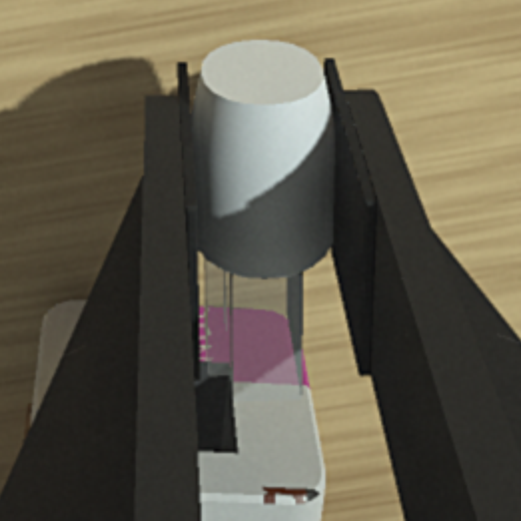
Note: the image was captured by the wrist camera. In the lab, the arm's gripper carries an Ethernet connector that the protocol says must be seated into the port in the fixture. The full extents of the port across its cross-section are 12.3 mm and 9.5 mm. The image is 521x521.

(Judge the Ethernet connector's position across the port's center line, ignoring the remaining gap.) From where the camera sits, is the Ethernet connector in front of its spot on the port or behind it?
in front
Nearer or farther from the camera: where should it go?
farther
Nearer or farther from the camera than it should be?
nearer
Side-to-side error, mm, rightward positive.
5.8 mm
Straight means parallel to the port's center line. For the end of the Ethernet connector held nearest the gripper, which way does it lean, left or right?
left
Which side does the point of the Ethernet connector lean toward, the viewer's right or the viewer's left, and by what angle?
The viewer's right, 5°
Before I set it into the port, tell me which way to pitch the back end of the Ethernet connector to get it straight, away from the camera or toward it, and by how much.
Away from the camera by 3°
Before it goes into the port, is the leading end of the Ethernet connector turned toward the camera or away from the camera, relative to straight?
away
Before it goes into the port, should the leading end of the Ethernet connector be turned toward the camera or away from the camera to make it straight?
toward
